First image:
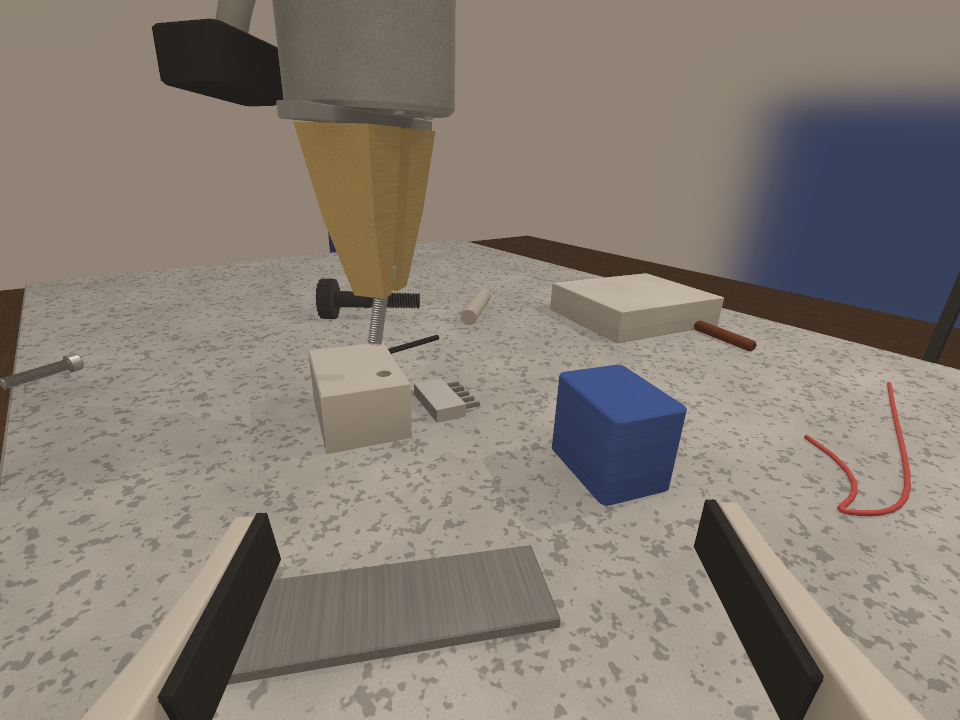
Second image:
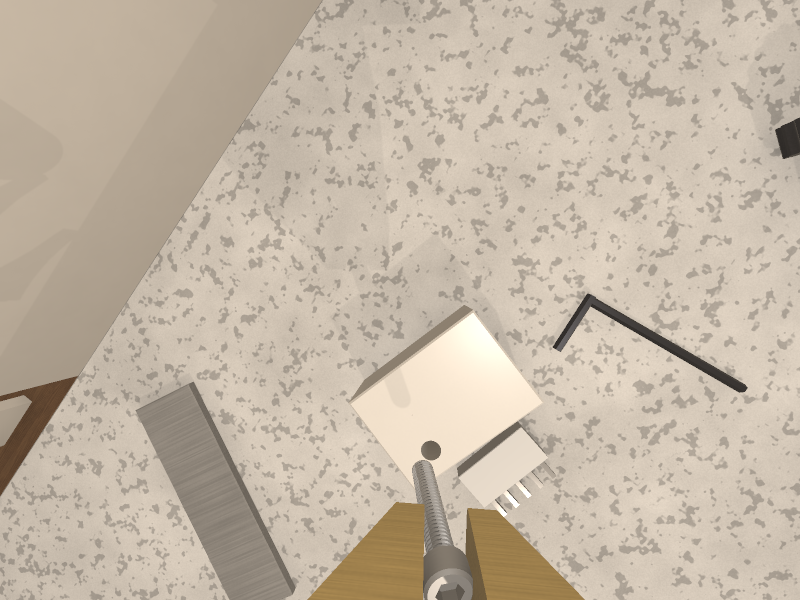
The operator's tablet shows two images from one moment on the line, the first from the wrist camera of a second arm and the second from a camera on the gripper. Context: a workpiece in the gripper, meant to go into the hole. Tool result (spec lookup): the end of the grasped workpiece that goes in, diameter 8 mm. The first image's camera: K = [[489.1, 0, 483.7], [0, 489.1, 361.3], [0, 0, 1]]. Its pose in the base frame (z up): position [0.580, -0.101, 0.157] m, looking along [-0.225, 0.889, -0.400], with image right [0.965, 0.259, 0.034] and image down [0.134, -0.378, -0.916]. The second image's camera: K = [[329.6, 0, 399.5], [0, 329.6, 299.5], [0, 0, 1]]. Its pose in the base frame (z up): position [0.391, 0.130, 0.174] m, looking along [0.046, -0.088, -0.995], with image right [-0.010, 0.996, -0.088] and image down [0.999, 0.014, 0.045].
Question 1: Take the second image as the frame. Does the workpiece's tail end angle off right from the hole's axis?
Yes

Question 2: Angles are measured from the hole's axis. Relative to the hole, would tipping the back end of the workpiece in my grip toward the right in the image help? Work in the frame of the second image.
No

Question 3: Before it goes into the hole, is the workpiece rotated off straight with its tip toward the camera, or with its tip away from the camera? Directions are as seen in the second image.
It's rotated with its tip toward the camera.

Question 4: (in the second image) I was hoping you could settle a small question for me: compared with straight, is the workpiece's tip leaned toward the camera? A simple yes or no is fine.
Yes

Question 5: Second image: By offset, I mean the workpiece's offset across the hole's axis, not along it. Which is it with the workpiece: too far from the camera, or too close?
Too close to the camera, 2.9 mm.

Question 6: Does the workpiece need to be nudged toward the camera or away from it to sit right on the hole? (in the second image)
Away from it

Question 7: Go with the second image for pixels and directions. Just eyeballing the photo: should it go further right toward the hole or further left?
It should go further right.

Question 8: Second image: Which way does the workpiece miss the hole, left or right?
left

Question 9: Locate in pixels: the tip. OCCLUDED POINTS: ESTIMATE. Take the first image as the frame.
(374, 343)

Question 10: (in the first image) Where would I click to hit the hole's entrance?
(383, 373)

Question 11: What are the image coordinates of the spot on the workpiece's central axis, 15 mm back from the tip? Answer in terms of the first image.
(378, 317)

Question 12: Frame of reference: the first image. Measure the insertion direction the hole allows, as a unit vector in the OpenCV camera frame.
[-0.03, 0.92, 0.40]

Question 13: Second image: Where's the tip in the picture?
(422, 469)

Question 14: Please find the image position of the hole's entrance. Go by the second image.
(431, 450)

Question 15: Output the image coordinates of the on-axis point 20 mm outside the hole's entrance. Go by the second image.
(431, 477)

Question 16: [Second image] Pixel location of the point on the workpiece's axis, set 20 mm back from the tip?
(431, 512)

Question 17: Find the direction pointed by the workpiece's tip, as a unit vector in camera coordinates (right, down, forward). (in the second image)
[-0.08, -0.16, 0.98]

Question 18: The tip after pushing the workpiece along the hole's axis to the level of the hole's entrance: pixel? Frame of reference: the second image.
(423, 443)

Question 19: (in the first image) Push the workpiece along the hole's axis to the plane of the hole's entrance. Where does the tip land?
(376, 375)

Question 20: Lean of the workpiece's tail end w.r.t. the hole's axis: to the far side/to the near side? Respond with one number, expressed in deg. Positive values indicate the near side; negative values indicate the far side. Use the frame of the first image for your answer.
-6
